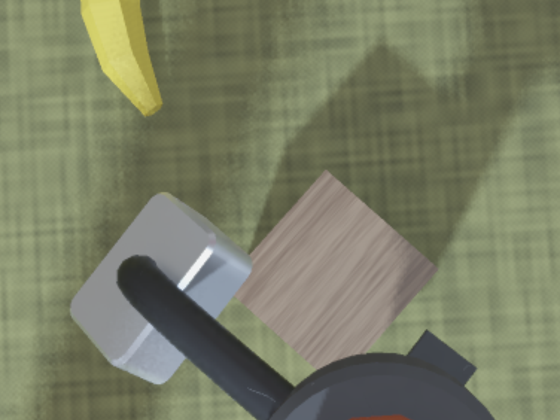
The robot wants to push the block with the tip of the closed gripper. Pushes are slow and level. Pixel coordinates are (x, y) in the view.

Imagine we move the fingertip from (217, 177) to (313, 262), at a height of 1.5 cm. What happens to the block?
It slides along with almost no turn.
